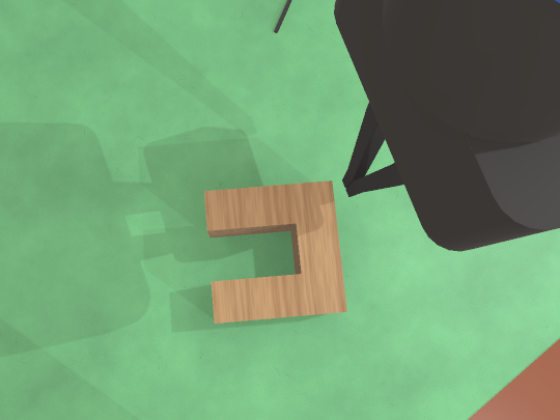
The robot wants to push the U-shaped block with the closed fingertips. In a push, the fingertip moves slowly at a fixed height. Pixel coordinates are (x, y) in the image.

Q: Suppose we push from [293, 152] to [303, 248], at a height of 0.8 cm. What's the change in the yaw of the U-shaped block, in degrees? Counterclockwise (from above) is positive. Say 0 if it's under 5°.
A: -23
